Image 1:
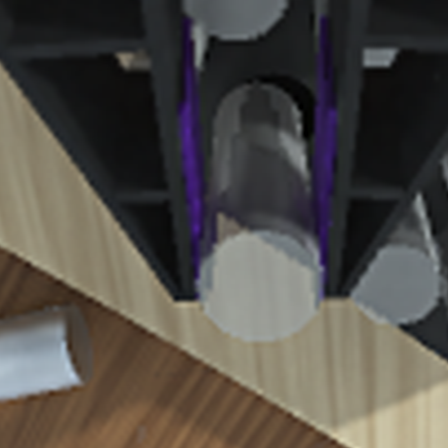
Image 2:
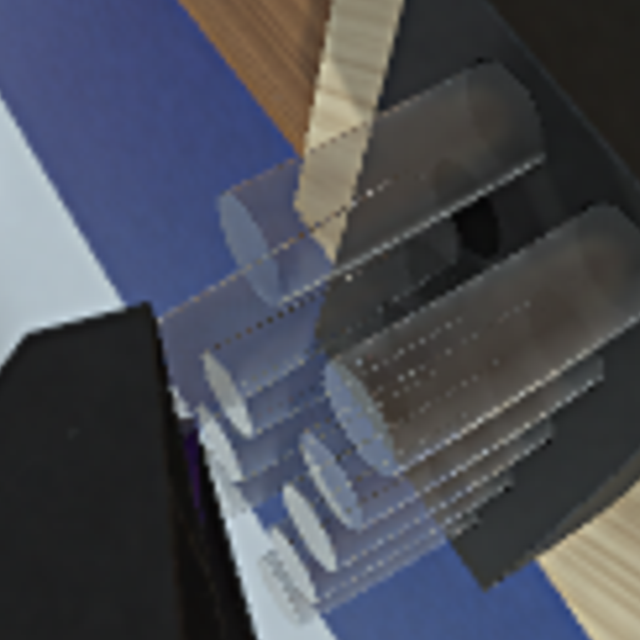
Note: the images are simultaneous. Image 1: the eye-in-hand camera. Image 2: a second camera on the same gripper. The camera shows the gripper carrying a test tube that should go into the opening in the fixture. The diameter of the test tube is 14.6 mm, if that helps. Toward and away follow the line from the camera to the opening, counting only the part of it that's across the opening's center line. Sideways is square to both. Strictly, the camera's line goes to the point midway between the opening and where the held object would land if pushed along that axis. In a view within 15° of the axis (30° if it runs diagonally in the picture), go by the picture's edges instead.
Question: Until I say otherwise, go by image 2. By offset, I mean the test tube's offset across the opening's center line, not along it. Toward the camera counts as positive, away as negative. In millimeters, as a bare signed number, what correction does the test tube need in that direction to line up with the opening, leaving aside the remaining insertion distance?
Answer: -2.9
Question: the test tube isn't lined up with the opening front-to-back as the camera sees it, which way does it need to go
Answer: back, away from the camera
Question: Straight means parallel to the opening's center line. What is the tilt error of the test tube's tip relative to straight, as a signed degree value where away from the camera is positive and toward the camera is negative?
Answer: +3°
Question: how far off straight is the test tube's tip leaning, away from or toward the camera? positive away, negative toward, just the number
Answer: +3°
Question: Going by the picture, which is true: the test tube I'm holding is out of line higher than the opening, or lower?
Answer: higher
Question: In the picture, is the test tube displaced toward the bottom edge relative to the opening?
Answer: No
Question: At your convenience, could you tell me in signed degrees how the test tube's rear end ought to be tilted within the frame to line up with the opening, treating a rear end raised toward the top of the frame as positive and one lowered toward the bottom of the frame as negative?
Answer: +4°
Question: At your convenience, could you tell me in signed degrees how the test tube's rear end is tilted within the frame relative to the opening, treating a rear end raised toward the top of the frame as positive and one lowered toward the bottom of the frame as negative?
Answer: -4°
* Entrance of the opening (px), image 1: [275, 114]
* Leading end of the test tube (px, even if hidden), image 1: [257, 120]
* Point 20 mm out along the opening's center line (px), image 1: [274, 157]
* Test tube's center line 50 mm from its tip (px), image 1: [259, 226]
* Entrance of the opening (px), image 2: [465, 208]
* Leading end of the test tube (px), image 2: [429, 215]
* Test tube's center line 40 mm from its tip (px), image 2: [191, 365]
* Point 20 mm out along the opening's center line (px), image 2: [350, 272]
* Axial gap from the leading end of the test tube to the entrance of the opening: 6.9 mm
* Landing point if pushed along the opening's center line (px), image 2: [468, 194]
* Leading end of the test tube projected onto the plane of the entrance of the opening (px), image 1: [258, 107]
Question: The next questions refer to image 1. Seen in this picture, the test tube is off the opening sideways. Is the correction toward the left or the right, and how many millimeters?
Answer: Toward the right, 3.0 mm
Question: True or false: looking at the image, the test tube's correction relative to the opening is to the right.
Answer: True
